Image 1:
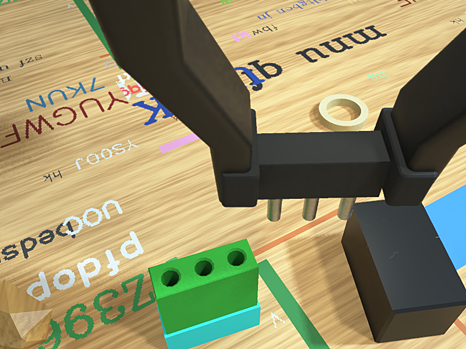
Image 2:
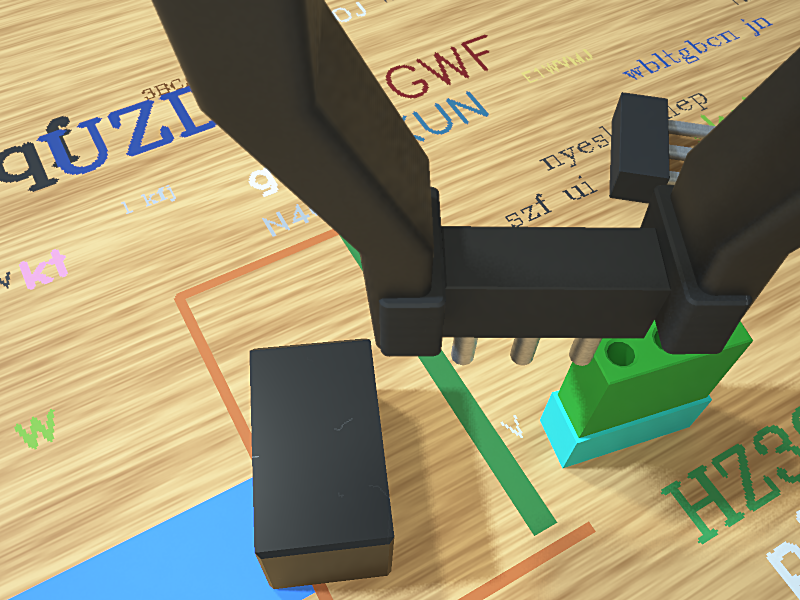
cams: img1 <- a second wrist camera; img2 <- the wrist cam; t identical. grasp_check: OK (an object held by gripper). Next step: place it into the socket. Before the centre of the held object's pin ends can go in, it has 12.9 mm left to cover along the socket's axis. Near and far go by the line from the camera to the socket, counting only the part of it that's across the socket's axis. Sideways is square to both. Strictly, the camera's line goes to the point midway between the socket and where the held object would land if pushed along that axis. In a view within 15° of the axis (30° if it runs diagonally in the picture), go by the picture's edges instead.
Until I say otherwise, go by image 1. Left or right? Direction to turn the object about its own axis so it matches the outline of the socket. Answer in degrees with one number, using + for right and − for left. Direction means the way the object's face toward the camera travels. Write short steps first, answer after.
Across its lower end, its midline runs from x=267, y=216 to x=350, y=214
Matched to the socket, that would run from x=270, y=226 to x=345, y=204
So it's rolled about 18° left
Answer: 18
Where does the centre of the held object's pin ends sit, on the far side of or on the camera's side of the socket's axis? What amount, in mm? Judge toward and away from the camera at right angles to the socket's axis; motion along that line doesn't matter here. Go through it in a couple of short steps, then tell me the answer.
Image 1: lower end at x=308, y=215, socket at x=203, y=267
Image 2: lower end at x=521, y=355, socket at x=669, y=338
Let g be the gap along the axis, d the offset away from image 1's camera, and s the offset to the right in image 1
s ≈ 35.7 mm
In image 1 it looks 12.0 mm out along the axis: 0.5 g + 0.84 d - 0.19 s = 12.0
In image 2 it looks -17.9 mm out along the axis: 0.59 g - 0.68 d - 0.44 s = -17.9
Solving: g = 13.1 mm, d = 14.6 mm
Answer: Far side, 14.6 mm
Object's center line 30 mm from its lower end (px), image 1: x=319, y=155
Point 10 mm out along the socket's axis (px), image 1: x=201, y=251
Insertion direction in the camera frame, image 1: [0.02, 0.66, 0.75]
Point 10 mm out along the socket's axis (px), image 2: x=684, y=314
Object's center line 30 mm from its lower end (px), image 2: x=550, y=268
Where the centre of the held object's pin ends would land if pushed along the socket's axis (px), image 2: x=511, y=384
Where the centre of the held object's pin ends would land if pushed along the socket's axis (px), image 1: x=305, y=236
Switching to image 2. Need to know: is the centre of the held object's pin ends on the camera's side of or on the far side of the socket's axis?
Camera's side
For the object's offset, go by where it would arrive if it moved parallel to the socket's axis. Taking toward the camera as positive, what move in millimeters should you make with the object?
-28.7 mm
